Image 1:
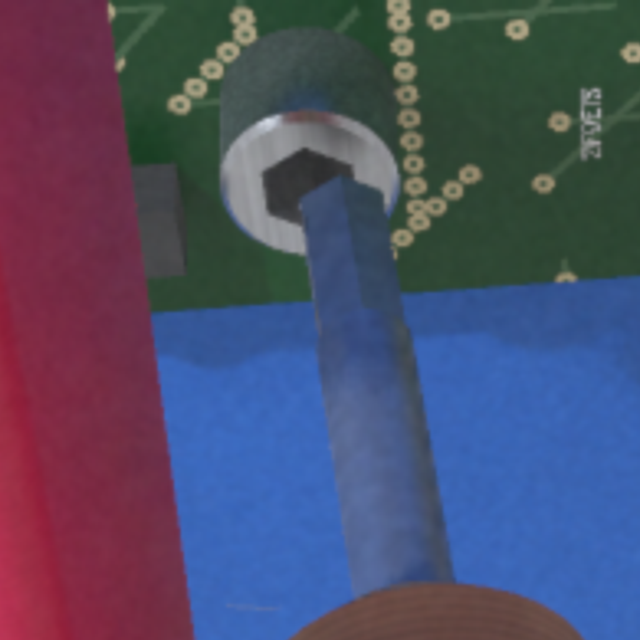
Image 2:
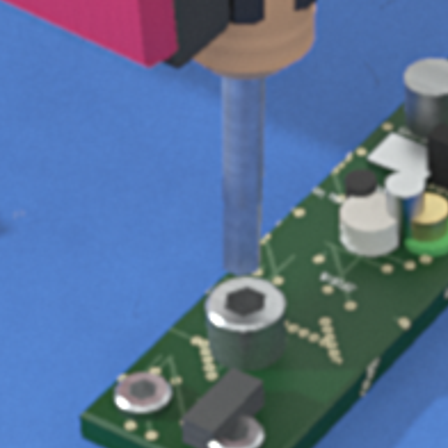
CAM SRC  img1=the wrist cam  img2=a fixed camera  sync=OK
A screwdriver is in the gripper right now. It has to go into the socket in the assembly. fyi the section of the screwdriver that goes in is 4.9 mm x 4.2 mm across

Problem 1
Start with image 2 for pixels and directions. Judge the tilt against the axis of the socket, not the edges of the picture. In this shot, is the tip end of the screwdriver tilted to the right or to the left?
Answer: It's tilted to the left.
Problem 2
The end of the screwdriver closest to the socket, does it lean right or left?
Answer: It leans left.
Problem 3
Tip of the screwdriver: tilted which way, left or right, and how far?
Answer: 3° to the left
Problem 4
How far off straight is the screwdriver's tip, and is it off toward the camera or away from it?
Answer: 4°, toward the camera
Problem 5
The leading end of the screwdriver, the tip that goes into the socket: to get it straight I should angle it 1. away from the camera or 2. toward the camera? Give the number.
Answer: 1
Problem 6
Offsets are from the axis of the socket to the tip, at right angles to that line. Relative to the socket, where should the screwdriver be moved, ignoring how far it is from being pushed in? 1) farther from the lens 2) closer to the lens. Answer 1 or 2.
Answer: 2
